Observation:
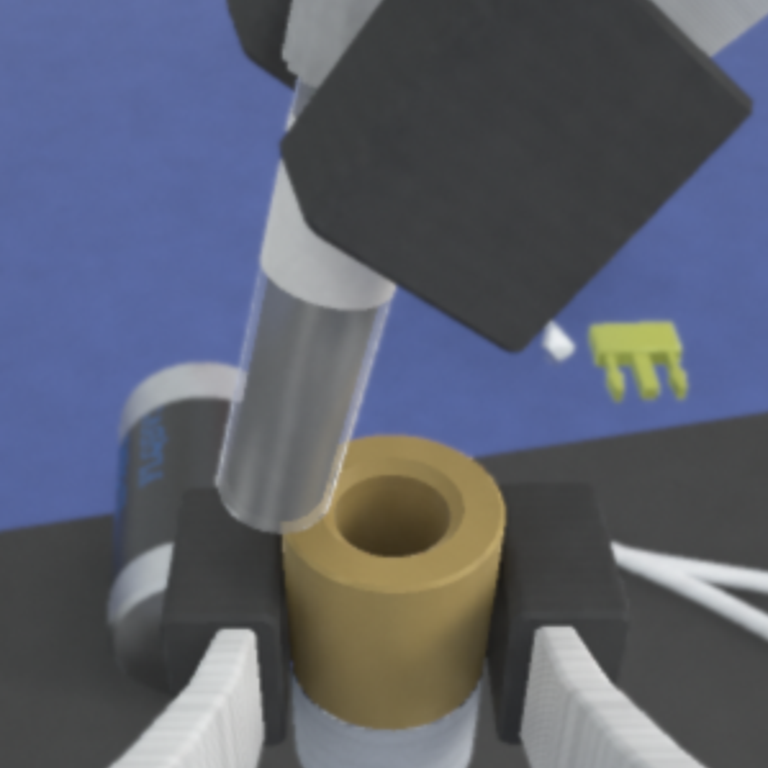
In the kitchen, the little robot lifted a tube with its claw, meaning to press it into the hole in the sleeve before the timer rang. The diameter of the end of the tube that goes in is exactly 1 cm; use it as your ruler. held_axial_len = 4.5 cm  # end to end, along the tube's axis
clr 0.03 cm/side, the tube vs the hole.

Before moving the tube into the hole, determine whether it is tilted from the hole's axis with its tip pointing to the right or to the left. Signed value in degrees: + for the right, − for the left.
-13.8
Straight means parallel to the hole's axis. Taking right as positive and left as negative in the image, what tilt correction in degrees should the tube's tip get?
13.8°
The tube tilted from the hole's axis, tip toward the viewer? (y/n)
yes
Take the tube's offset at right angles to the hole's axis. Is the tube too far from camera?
No
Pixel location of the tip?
(271, 498)
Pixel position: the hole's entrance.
(392, 505)
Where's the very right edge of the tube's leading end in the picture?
(322, 506)
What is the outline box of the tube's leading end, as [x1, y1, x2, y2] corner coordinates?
[221, 465, 322, 533]
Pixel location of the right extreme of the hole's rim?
(451, 504)
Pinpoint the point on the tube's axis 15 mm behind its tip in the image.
(308, 353)
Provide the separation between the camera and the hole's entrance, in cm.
10.0 cm
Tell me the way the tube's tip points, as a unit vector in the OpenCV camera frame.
[-0.21, 0.70, 0.68]
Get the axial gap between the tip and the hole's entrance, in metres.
0.004 m
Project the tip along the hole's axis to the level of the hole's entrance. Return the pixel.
(274, 526)
